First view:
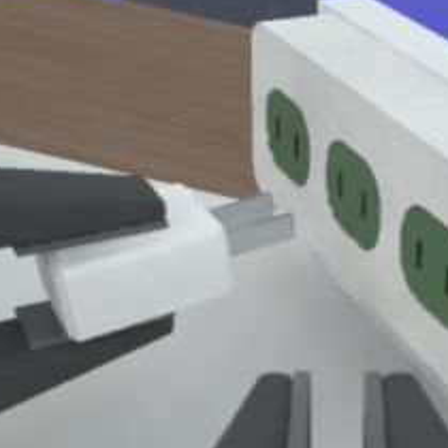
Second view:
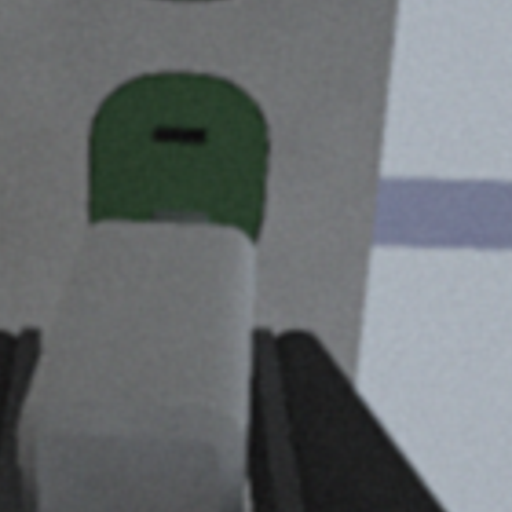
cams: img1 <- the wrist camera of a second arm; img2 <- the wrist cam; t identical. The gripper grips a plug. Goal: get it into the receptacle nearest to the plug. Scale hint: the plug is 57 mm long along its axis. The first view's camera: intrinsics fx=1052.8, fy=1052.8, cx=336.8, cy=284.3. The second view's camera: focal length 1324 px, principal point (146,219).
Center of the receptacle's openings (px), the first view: (351,195)
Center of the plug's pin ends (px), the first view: (283,214)
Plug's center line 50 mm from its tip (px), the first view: (79,273)
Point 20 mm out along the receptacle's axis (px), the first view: (278,209)
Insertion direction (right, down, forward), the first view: [0.90, -0.21, 0.39]
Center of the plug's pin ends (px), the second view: (179,262)
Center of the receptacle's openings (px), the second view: (177,179)
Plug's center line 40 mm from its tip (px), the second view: (148,448)
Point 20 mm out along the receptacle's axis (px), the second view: (180,242)
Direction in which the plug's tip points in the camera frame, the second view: [0.10, -0.41, 0.91]
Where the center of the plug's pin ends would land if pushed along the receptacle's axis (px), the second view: (176,197)
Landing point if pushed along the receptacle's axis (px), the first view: (356,199)
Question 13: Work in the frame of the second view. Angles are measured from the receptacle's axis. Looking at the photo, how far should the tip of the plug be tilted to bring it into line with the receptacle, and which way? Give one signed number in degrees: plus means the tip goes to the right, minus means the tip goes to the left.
-5.6°
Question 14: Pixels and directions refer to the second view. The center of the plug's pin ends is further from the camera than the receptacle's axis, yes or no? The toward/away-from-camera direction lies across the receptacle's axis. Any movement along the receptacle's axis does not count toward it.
Yes
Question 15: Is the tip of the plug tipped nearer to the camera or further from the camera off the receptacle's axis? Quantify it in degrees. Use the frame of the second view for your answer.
Further, 0.4 degrees
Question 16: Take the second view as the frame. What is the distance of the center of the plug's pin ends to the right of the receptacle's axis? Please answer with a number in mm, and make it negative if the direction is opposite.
-0.3
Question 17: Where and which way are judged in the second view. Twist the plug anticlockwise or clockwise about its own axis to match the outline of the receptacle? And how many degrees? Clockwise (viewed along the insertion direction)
Clockwise, 1.7 degrees
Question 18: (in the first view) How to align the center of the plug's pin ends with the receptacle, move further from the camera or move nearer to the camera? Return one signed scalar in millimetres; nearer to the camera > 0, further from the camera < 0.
-2.3
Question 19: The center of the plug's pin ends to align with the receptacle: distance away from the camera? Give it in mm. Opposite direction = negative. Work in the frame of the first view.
2.3
